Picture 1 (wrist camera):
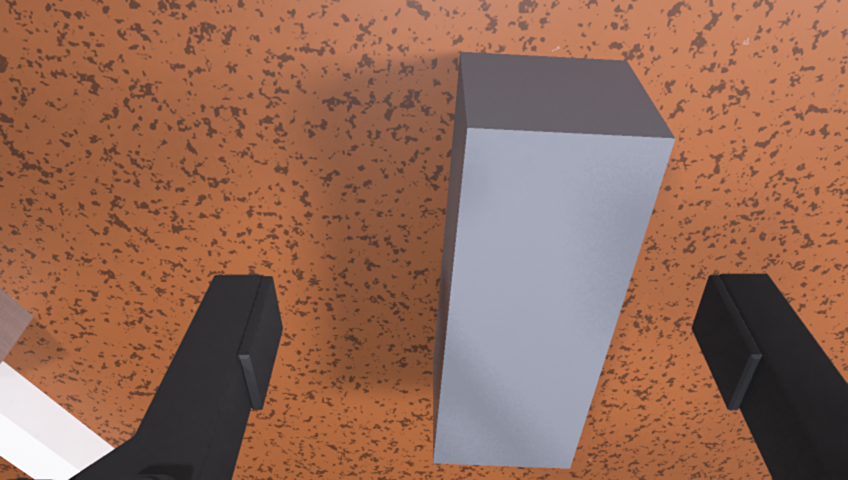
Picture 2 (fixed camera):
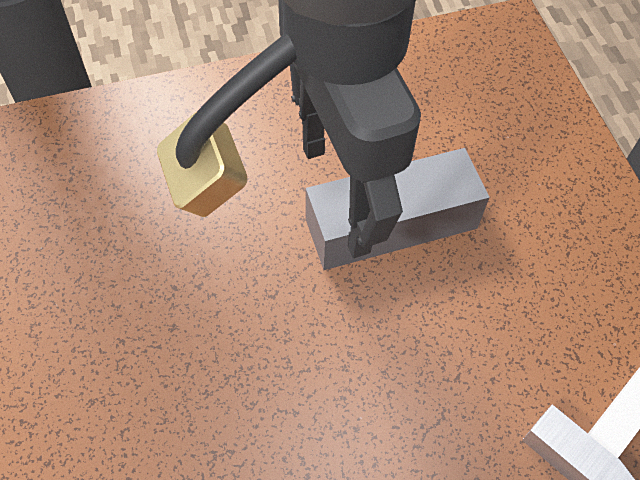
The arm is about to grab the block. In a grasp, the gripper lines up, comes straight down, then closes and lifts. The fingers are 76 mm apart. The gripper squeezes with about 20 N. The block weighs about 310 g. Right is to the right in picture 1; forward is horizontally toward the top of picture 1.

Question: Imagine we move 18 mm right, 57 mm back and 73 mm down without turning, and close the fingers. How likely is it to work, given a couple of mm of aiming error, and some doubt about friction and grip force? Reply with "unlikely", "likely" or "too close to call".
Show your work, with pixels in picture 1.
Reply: Open fingertips: (398, 278) and (634, 278)
Their height above the table: 30 mm
Way in: clear.
The fingers overlap it by 20 mm from their tips.
Width at the pads: 50 mm
Once gripped, the pads press on it head-on.
Weight: about 310 g
Center of mass: (520, 281), 6 mm horizontally from the middle of where it's gripped
The pads can hold that.
Answer: likely
